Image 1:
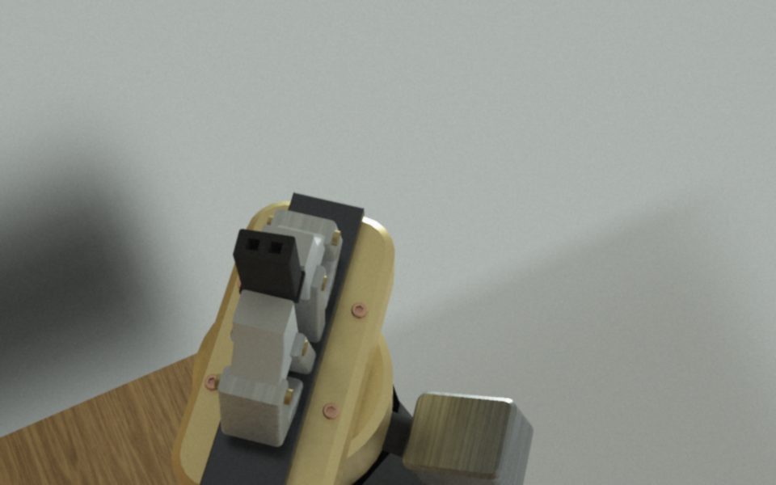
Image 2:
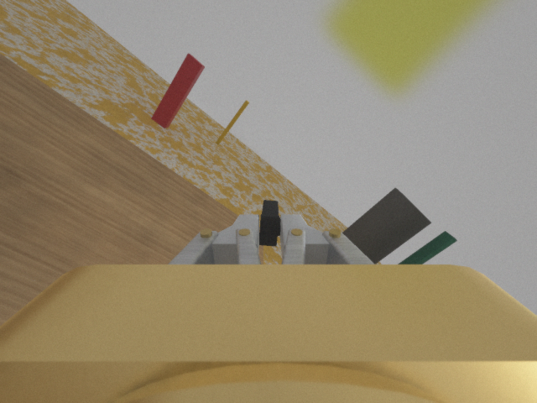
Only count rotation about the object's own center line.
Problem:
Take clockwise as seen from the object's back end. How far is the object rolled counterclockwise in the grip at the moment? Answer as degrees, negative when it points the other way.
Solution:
-4
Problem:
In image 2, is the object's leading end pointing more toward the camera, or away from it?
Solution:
Away
